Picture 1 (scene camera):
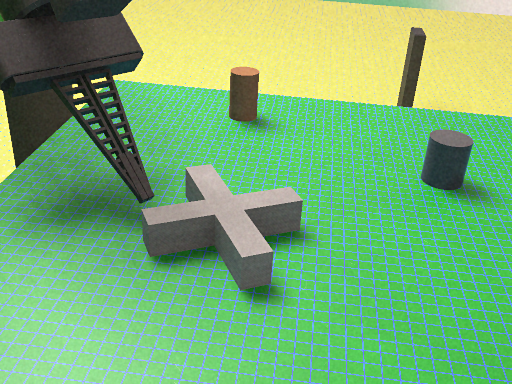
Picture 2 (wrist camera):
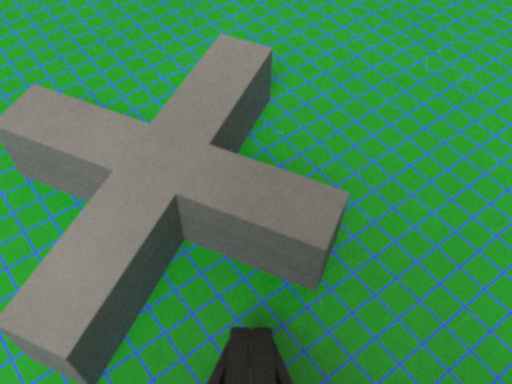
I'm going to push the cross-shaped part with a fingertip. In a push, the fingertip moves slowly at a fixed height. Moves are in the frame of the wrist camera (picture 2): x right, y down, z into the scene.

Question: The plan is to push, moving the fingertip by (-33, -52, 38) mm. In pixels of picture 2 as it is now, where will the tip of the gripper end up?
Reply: (158, 158)

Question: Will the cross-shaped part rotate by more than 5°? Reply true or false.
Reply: false
